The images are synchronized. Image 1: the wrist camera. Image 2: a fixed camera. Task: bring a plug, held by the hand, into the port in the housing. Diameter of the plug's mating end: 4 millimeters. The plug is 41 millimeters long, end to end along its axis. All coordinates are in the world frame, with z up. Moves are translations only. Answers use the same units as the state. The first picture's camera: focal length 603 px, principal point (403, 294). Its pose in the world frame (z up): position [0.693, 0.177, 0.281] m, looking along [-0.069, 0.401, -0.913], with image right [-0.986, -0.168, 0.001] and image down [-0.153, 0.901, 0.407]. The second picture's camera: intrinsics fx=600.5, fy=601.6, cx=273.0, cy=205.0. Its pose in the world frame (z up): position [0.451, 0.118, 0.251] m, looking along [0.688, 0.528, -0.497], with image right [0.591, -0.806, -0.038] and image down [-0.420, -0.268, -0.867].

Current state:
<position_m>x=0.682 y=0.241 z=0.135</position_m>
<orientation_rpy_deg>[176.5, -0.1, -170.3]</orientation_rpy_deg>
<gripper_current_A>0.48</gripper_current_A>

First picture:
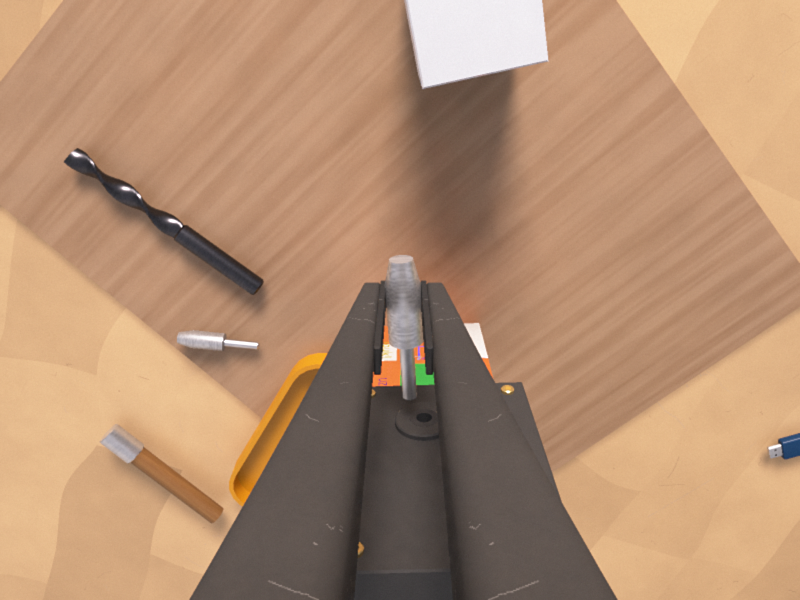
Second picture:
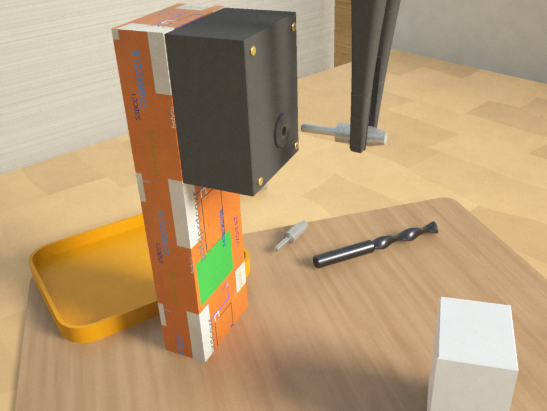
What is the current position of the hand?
x=0.682 y=0.241 z=0.135
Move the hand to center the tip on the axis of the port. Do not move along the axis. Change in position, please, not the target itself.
x=-0.004 y=-0.001 z=-0.001
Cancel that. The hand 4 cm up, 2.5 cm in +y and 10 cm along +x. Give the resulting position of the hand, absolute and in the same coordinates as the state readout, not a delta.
x=0.782 y=0.266 z=0.175
